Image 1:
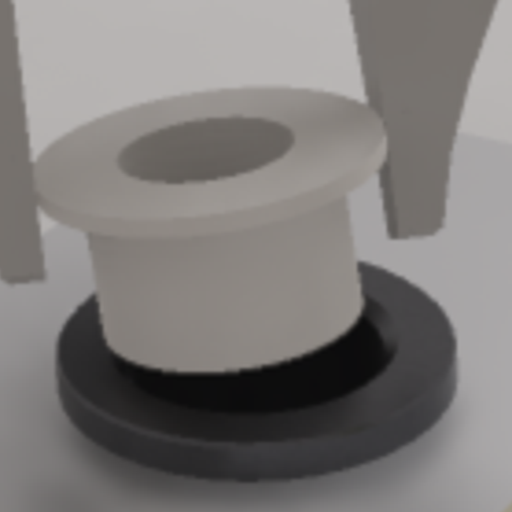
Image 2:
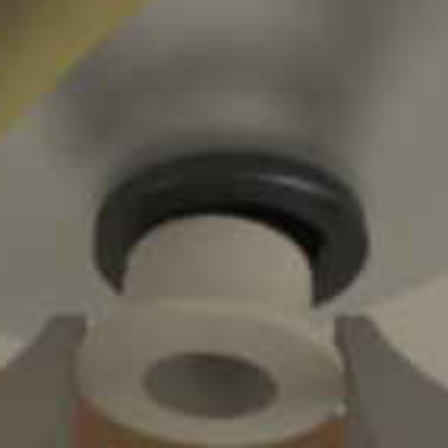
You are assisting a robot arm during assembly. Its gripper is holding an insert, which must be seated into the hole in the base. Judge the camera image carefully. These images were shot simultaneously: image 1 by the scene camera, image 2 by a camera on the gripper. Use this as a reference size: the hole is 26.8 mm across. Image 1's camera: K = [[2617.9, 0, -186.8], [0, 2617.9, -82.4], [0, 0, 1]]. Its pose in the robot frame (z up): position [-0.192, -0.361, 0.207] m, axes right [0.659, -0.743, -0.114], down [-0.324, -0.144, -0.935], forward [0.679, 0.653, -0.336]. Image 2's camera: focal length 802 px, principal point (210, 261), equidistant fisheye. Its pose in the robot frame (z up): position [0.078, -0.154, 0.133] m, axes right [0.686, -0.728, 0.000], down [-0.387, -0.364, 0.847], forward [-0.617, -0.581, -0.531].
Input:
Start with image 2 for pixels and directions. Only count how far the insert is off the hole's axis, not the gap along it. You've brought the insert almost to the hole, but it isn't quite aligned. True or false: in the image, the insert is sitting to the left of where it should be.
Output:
True
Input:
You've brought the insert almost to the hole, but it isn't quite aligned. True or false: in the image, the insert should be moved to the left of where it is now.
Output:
False
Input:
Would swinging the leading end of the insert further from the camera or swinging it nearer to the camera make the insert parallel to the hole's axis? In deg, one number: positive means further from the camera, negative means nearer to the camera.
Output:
-6
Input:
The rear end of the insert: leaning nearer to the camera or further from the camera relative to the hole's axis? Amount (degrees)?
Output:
nearer, 6°
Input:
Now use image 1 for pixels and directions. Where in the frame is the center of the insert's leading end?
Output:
(232, 314)
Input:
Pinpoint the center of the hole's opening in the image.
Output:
(252, 338)
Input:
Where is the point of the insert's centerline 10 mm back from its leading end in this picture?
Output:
(217, 224)
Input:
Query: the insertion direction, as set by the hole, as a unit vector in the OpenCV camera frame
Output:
[0.11, 0.94, 0.34]
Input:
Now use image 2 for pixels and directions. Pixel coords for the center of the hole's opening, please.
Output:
(231, 261)
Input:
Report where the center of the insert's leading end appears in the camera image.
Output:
(218, 277)
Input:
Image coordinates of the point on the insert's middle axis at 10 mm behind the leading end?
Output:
(213, 335)
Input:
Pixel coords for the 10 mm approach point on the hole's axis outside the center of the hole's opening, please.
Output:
(232, 322)
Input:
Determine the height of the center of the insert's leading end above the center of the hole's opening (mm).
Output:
2.9 mm
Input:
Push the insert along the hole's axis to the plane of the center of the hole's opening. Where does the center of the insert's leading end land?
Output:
(218, 260)
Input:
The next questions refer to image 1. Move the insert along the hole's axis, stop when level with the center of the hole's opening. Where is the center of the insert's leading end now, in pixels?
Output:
(233, 339)
